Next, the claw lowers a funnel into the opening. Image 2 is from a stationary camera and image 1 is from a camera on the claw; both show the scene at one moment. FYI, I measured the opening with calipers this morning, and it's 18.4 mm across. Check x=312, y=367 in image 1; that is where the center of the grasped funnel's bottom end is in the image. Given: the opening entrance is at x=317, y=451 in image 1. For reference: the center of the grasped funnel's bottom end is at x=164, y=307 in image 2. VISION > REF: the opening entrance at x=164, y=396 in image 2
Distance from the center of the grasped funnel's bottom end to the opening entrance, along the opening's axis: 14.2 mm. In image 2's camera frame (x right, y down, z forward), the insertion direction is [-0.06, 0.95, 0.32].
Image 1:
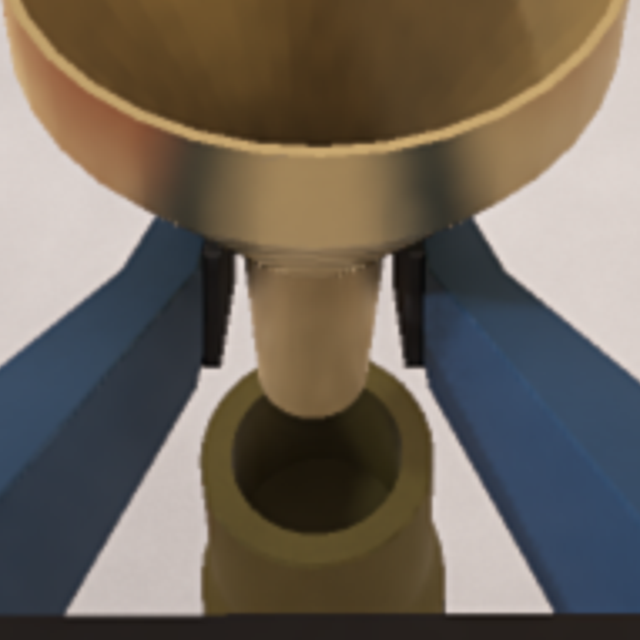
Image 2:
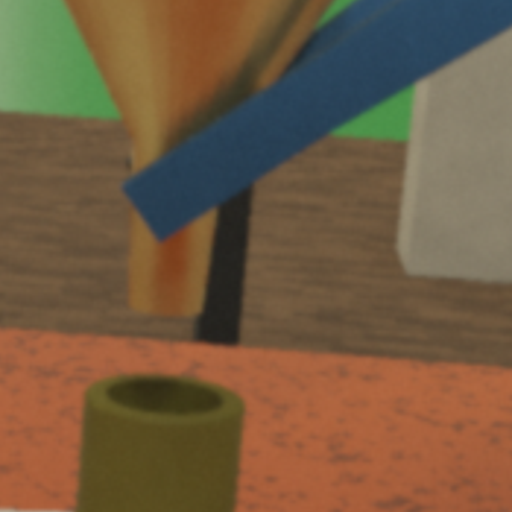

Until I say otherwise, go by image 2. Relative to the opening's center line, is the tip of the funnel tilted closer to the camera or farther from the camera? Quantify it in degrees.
closer, 2°
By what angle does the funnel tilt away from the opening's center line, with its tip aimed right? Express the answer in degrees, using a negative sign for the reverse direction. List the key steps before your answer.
Tip at x=164, y=307
30 mm back along its center line: x=182, y=111
If it were straight, that would be at x=180, y=112
The difference has a component of 1.5 px right
At about 6.73 px/mm, that's 1.5 / 6.73 = 0.2 mm
Its rear end leans asin(0.2 / 30) = 0° that way
Answer: 0
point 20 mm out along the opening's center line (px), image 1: x=311, y=344
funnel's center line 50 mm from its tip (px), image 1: x=316, y=33
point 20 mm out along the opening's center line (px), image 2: x=175, y=270
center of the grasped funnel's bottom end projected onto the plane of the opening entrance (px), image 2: x=157, y=395
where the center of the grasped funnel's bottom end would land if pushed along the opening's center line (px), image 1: x=316, y=441
